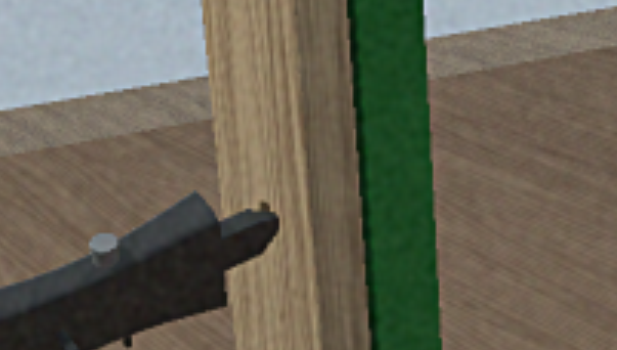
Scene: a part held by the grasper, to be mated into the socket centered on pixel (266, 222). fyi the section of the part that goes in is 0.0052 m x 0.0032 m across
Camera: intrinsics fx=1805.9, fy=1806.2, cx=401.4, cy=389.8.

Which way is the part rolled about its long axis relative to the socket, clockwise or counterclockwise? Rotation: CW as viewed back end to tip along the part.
Clockwise

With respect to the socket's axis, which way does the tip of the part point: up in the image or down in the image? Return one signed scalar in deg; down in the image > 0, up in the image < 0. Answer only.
-12

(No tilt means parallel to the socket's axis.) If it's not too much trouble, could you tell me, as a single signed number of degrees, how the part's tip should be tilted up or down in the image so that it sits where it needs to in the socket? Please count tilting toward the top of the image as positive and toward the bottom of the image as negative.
-12°

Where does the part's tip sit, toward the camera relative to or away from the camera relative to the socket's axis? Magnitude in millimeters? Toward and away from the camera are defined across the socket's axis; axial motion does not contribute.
Toward, 35.8 mm

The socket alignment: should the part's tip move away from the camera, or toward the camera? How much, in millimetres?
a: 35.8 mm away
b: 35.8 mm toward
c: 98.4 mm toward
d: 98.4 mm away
a
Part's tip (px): [276, 220]
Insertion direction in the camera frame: [0.89, -0.22, 0.39]
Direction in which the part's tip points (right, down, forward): [0.83, -0.42, 0.37]
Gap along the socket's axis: 12.0 mm
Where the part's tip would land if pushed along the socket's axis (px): [374, 201]
